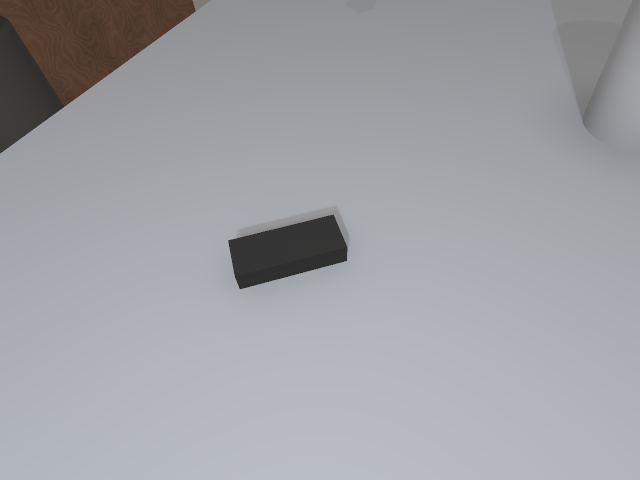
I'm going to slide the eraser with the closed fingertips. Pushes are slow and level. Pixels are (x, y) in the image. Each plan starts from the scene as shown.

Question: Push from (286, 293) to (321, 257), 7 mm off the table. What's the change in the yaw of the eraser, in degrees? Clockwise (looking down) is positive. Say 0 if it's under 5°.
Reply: -18

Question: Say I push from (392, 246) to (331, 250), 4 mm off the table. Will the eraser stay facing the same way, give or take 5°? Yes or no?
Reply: Yes

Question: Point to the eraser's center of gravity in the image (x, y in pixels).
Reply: (288, 250)
